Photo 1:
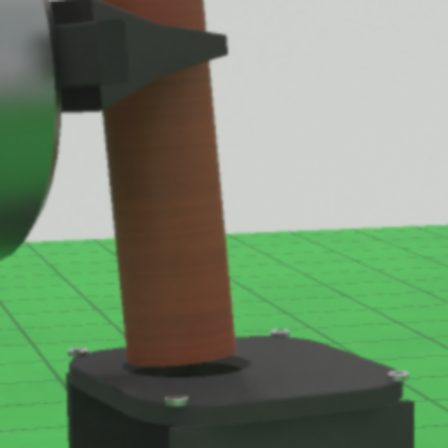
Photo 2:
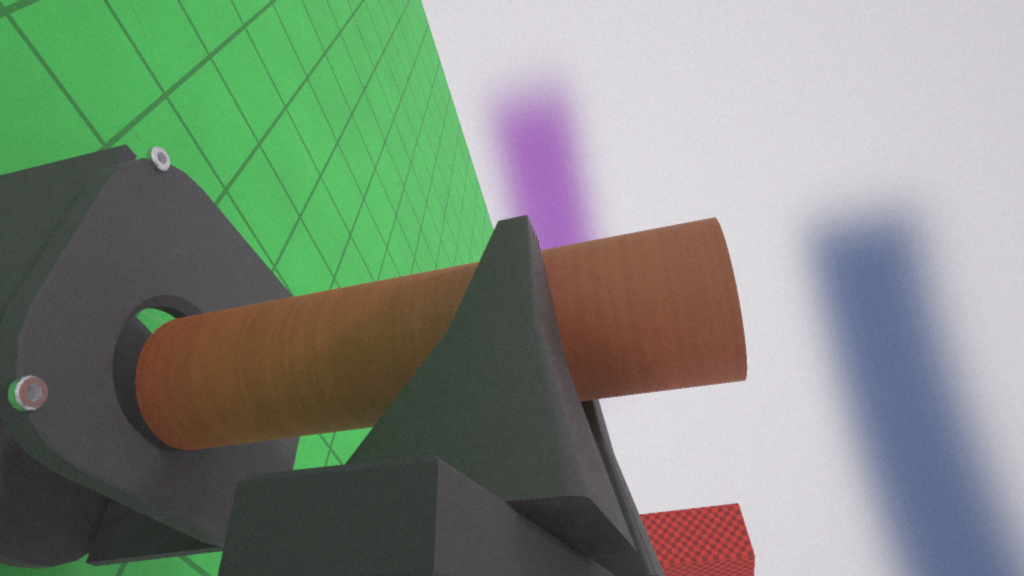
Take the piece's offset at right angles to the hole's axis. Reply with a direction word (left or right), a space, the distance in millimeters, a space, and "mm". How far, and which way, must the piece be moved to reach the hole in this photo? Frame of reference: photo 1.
right 1 mm

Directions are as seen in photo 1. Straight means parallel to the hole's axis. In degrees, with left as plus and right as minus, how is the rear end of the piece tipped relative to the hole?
+4°

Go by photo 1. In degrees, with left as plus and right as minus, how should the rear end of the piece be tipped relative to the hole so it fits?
-4°

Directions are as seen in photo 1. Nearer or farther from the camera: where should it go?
farther

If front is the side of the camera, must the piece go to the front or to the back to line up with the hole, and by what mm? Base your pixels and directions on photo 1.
To the back, 2 mm.

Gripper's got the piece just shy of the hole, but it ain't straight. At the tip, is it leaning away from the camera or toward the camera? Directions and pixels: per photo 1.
Toward

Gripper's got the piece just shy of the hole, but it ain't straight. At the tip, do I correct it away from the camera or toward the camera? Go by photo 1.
Away

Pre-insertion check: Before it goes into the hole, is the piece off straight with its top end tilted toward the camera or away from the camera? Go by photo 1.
Its top end is tilted 2° away from the camera.
